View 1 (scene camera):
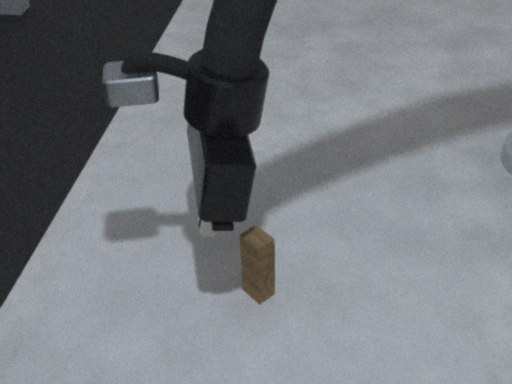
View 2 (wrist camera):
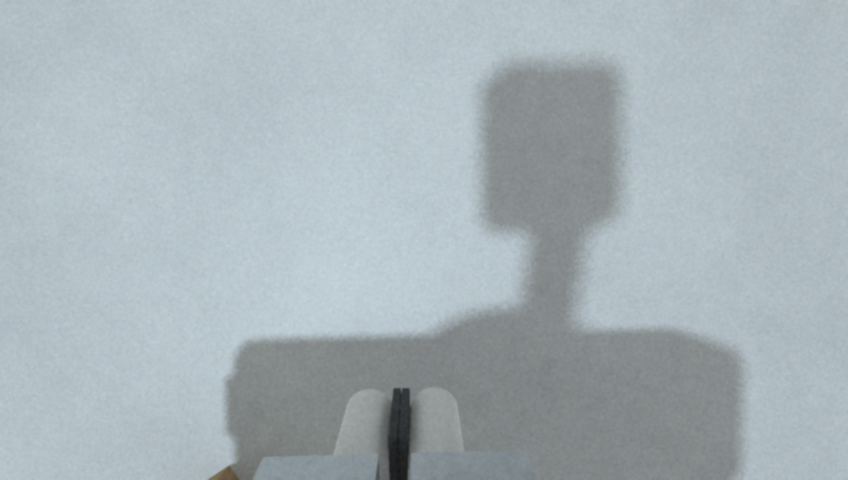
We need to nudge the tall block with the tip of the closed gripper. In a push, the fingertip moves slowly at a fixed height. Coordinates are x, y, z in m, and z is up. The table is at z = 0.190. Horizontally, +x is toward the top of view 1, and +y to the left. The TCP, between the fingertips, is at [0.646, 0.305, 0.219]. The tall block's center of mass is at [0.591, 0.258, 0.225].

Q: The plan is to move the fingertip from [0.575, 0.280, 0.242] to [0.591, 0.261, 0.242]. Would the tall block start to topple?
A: Yes
